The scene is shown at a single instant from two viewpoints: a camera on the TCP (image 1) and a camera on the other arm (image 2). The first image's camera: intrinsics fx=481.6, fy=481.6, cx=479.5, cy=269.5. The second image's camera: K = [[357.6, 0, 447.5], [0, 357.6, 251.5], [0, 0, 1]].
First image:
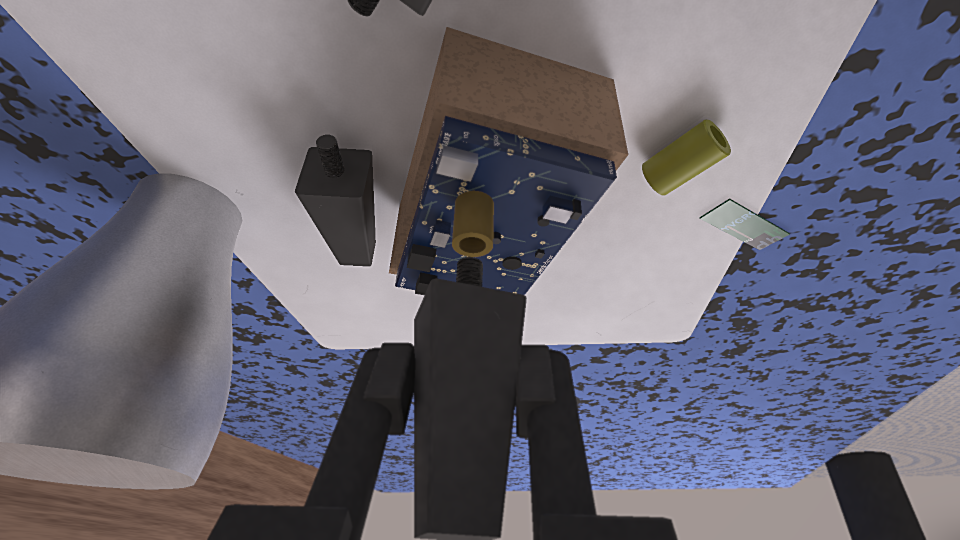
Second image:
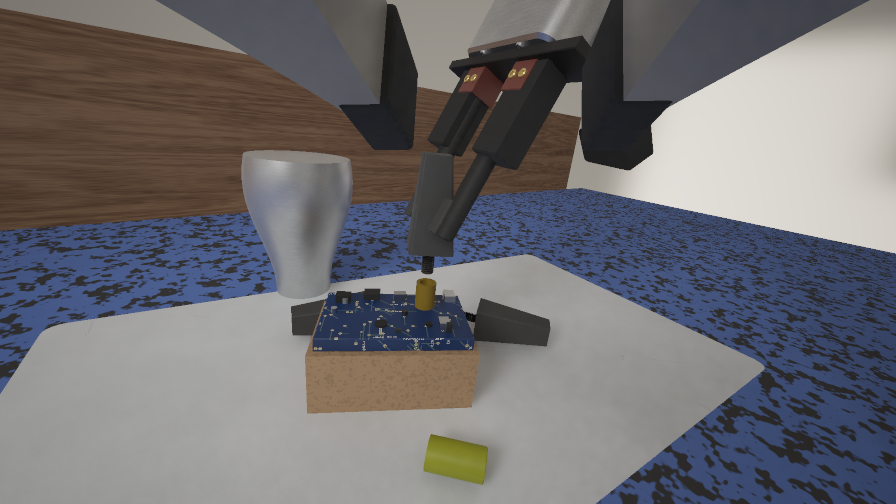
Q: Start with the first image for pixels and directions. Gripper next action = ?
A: It's lined up and straight, so push it straight in.
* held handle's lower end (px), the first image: (470,263)
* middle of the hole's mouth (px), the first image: (472,245)
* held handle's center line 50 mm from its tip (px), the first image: (461,432)
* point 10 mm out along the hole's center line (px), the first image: (471,272)
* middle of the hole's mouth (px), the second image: (426,282)
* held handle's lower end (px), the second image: (427,272)
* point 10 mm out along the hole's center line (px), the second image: (427,267)
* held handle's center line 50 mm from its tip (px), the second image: (434,193)
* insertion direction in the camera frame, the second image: [-0.10, 0.94, 0.33]
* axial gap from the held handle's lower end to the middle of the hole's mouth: 0.0068 m
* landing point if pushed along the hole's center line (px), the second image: (426,281)
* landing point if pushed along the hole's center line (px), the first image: (471,245)
